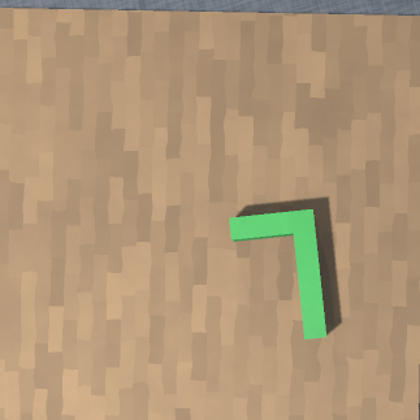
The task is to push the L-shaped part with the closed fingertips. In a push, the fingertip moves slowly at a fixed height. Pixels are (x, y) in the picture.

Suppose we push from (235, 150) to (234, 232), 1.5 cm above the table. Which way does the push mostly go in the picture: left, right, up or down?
down

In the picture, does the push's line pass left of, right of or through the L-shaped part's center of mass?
Left of it

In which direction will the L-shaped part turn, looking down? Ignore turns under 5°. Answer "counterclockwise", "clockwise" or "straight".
counterclockwise
